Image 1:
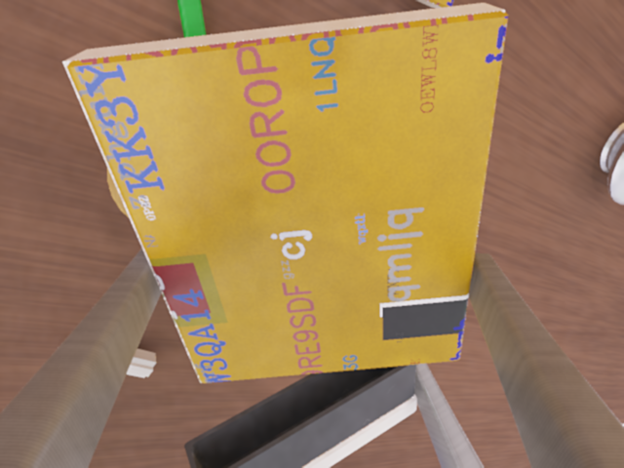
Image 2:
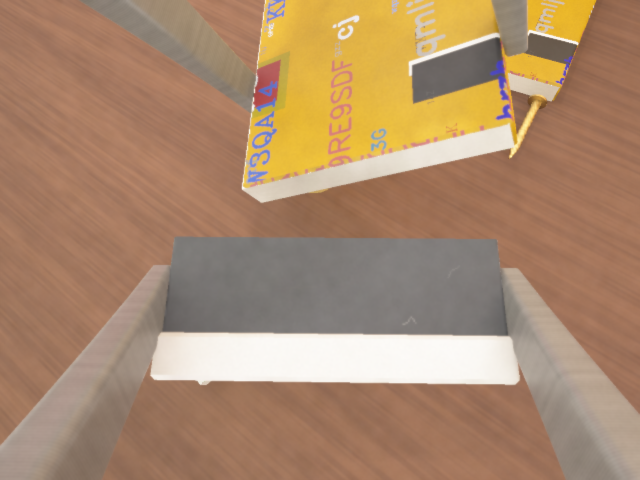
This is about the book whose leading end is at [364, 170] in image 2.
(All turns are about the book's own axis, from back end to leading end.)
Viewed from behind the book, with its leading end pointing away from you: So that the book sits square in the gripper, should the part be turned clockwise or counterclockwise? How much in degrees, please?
2 degrees clockwise
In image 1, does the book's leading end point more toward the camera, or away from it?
Away
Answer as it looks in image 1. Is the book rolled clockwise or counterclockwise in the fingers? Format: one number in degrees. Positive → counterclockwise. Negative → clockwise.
2
